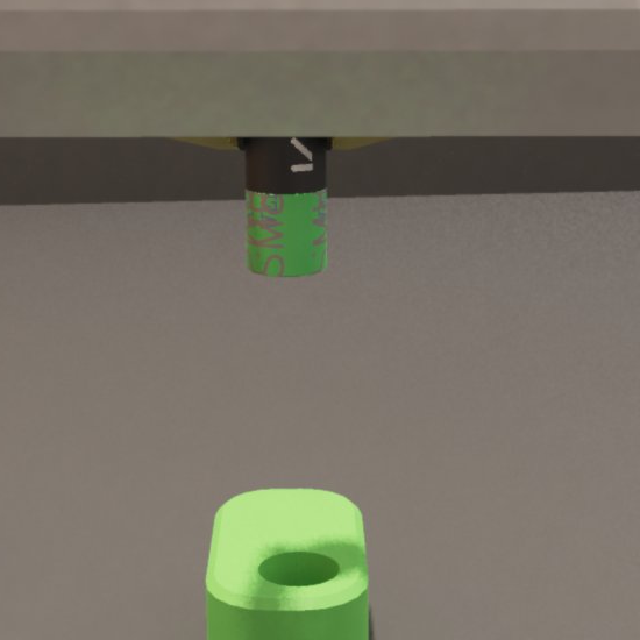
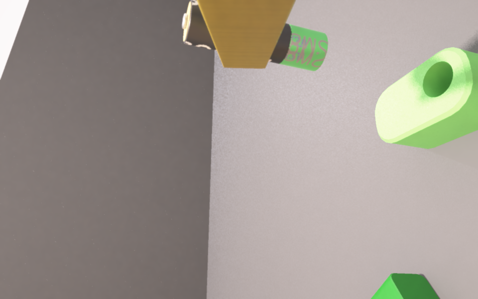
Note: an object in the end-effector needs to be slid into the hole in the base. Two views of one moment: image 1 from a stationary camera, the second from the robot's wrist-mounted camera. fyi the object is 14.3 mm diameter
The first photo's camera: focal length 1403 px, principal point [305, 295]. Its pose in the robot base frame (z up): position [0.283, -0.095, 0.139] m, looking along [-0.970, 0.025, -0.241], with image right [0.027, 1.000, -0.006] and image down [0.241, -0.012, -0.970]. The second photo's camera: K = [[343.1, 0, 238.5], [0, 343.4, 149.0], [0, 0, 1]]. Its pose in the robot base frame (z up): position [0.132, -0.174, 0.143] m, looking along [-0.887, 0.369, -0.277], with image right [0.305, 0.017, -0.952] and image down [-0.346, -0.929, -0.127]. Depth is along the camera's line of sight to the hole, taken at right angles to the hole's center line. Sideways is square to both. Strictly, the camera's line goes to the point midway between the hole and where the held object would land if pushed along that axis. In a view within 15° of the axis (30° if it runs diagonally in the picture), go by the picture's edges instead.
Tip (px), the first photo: [286, 268]
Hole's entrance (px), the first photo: [298, 568]
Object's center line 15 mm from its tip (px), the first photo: [285, 185]
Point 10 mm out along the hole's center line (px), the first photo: [298, 519]
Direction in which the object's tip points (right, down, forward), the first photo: [0.01, 0.97, 0.24]
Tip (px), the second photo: [318, 52]
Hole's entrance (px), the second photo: [437, 79]
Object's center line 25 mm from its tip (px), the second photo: [256, 37]
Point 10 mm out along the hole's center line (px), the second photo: [418, 75]
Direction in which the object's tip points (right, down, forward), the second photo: [0.95, 0.13, 0.28]
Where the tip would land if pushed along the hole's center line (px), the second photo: [441, 80]
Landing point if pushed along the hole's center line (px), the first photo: [289, 573]
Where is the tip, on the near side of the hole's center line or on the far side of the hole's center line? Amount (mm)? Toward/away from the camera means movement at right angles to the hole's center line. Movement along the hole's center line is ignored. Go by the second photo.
2.6 mm to the near side
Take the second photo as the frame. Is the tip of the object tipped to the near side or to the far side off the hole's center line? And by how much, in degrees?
0.1 degrees to the far side
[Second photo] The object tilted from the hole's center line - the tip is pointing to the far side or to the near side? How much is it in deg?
0.1 degrees to the far side
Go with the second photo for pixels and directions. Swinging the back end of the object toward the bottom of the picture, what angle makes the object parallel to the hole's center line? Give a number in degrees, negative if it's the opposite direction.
0.0
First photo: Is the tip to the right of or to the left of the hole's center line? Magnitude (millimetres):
1.8 mm left
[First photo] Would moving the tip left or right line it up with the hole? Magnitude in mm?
1.8 mm right
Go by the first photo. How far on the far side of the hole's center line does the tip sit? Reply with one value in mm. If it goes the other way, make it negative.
-1.9
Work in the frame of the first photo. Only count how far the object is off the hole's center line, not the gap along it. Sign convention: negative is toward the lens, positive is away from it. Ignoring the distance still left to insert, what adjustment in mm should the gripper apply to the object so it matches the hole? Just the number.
1.9
